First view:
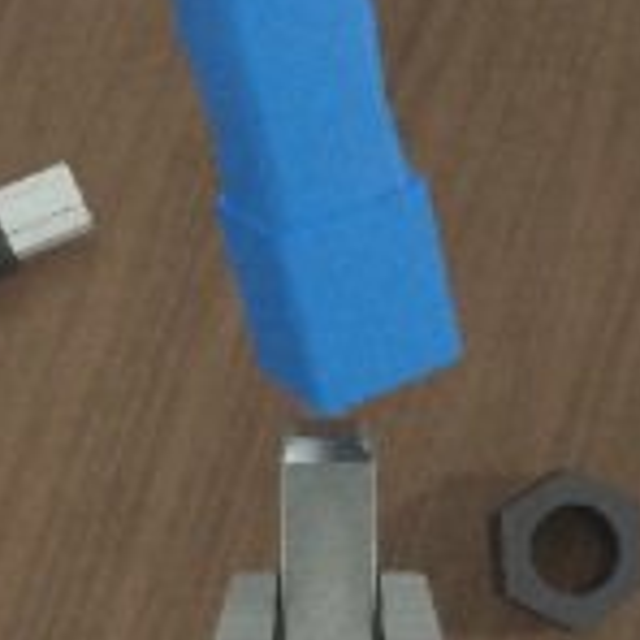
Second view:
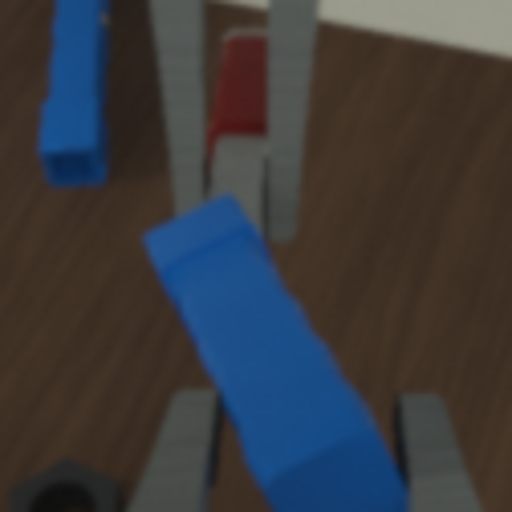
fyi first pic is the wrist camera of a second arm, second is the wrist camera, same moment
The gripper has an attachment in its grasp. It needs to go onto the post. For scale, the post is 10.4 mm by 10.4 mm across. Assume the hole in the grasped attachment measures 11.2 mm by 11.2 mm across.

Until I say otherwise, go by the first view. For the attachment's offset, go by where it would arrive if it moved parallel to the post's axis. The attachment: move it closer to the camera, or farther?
Farther
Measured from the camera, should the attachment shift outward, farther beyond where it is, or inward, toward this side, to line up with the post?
Outward
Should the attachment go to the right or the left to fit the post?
It should go to the left.
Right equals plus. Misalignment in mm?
3.2 mm
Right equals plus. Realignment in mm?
-3.2 mm
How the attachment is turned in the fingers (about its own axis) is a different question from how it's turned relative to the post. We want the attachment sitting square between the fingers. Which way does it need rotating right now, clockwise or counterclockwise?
It needs rotating clockwise, by 25°.
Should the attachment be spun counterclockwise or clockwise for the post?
Clockwise
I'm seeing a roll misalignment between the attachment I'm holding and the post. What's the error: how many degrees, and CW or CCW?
24° CCW
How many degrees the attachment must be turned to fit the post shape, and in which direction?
24° clockwise
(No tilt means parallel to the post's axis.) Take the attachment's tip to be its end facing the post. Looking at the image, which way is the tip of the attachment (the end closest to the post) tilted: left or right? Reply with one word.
right
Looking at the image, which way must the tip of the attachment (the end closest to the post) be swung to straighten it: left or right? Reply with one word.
left
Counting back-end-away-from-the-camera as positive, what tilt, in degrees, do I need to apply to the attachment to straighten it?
9 degrees
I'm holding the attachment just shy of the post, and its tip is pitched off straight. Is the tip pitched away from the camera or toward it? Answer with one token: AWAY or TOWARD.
AWAY
